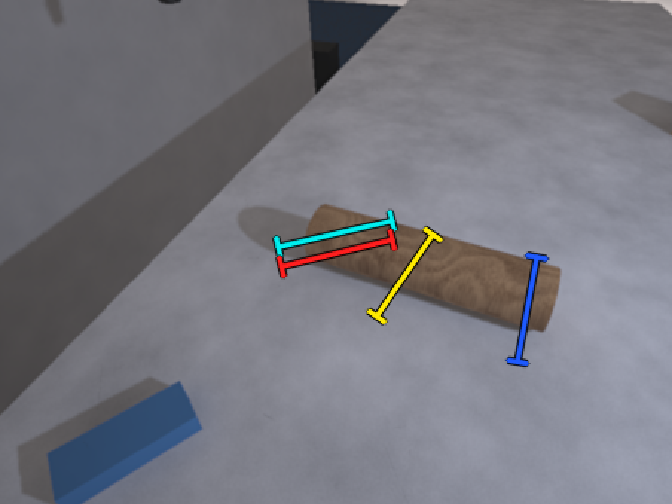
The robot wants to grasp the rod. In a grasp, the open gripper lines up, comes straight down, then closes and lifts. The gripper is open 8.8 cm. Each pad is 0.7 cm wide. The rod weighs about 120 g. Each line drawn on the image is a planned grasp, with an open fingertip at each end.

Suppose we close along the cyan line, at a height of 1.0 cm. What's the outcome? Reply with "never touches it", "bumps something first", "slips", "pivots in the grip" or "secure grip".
slips
